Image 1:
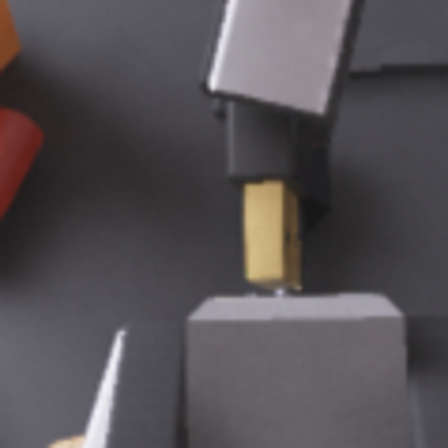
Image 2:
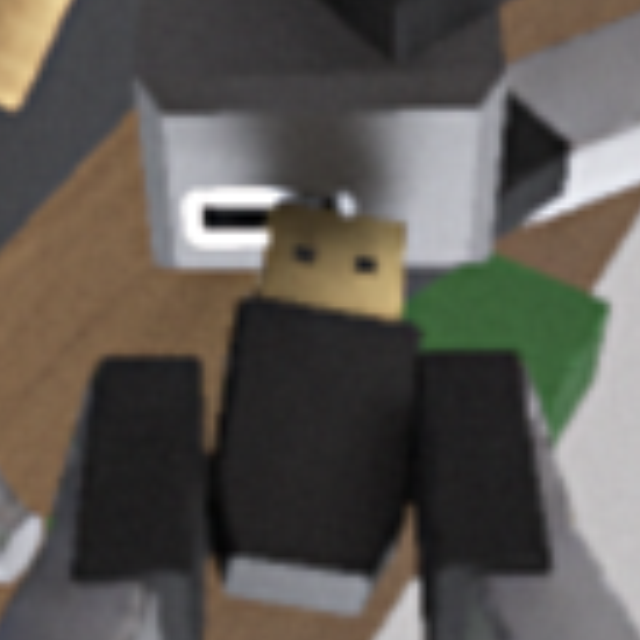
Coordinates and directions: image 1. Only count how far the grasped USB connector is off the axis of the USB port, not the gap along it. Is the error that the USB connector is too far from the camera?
No
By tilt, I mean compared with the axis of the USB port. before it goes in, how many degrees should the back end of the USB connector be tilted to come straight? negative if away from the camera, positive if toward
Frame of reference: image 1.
+6°
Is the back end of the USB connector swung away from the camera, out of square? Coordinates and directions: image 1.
Yes
